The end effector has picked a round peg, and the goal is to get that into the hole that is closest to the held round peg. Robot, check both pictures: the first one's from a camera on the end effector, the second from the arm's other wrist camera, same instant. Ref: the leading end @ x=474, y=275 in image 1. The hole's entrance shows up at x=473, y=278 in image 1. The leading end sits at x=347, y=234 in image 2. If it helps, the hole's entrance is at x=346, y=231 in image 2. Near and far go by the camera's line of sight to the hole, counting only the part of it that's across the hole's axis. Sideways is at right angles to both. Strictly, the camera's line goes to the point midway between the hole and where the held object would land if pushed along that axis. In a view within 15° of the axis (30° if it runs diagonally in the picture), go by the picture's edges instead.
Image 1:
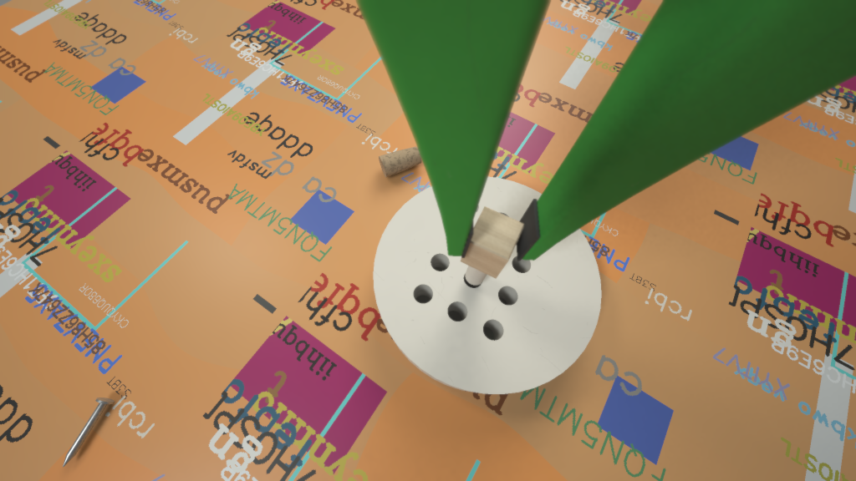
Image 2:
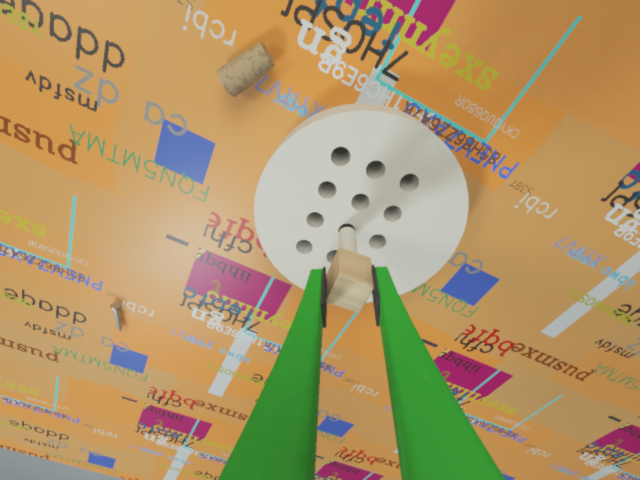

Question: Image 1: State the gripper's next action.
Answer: It's lined up and straight, so push it straight in.
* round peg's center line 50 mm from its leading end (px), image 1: x=496, y=232
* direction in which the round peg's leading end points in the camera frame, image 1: [-0.01, 0.40, 0.92]
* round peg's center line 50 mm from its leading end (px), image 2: x=349, y=294
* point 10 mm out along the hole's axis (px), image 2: x=347, y=240
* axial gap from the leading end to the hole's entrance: 4.1 mm
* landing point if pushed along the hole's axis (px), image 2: x=346, y=230
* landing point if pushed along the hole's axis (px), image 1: x=473, y=278
